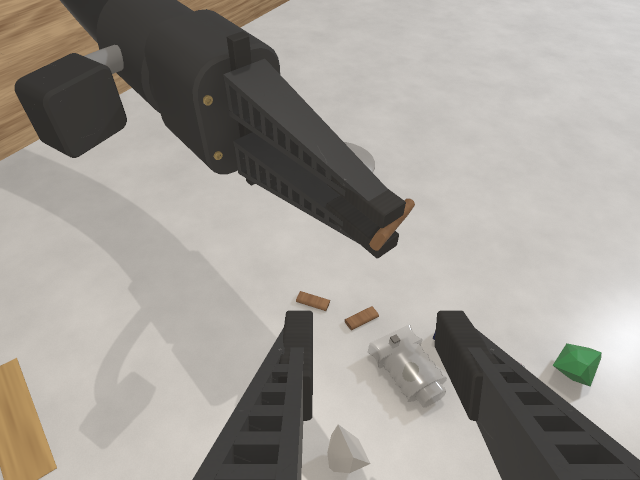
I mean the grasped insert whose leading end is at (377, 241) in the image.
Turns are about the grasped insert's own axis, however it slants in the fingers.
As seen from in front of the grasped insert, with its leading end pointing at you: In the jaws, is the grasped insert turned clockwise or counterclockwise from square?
Clockwise

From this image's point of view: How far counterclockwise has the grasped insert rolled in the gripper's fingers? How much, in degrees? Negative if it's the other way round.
-16
